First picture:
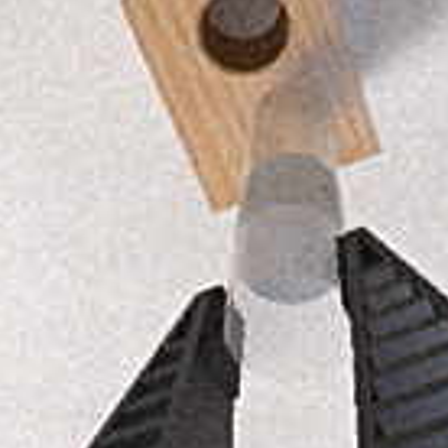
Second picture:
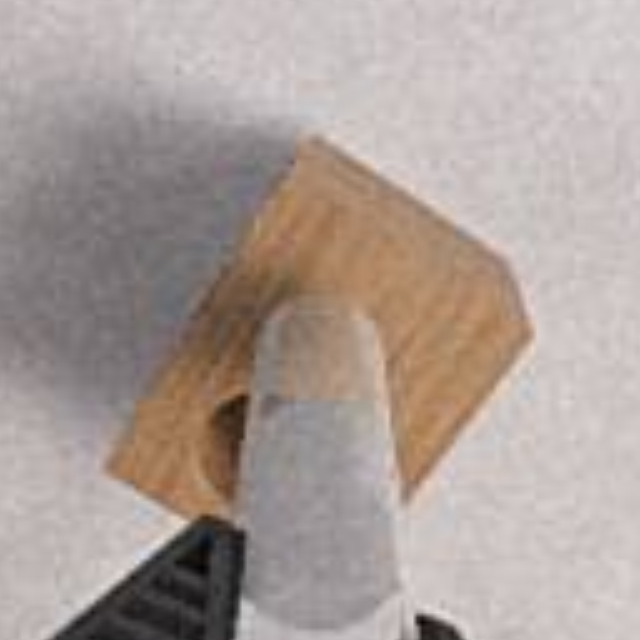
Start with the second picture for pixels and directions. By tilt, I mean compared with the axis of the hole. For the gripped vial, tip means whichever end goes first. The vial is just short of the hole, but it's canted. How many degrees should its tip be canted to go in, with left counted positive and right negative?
-4°

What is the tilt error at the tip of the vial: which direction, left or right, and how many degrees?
Left, 4°

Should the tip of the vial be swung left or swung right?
It should be swung right.

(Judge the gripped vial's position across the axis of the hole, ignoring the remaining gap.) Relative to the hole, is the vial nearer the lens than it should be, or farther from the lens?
Nearer

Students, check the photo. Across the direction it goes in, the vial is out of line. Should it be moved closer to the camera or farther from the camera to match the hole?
Farther

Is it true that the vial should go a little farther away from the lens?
Yes

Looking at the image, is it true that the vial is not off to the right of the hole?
No

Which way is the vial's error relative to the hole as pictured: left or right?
Right
